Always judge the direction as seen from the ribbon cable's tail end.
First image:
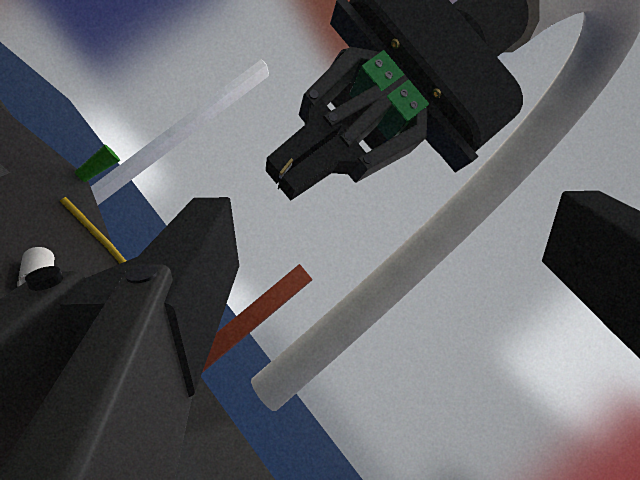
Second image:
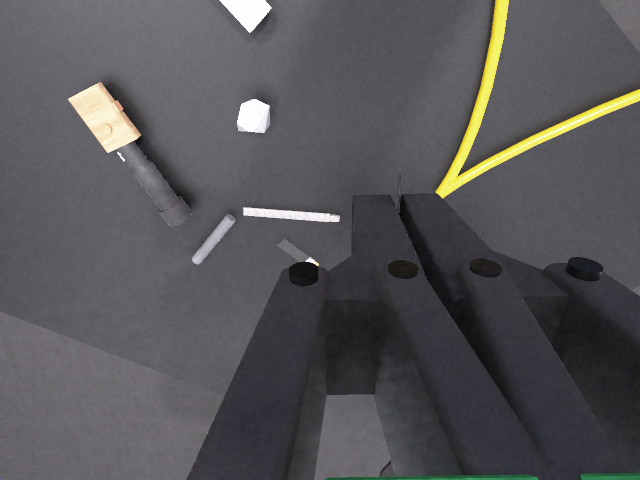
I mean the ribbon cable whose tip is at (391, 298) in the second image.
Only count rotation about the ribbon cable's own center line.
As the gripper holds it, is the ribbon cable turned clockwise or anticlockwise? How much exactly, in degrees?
13° clockwise
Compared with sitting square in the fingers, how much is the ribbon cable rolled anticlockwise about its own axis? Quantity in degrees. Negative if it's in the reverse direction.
-13
